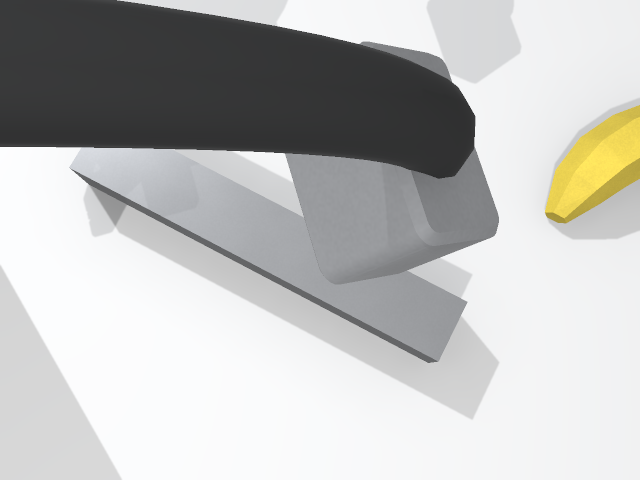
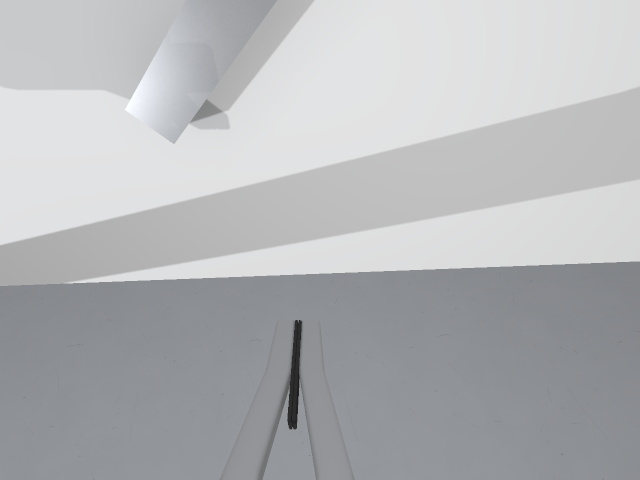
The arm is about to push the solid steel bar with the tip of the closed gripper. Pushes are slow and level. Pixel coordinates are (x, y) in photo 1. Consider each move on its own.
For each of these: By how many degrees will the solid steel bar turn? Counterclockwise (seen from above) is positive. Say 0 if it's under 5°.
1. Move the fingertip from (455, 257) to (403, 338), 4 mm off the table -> -17
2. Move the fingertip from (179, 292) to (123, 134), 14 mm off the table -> -17
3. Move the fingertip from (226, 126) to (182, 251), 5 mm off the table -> 29
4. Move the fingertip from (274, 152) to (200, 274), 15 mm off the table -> 33
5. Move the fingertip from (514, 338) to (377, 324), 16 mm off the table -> -7
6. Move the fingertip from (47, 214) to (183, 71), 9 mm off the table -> -33
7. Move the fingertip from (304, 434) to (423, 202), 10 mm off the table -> 40
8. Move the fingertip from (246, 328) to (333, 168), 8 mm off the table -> 41
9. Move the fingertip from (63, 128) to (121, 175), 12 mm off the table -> 0
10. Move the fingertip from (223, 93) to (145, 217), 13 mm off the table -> 24
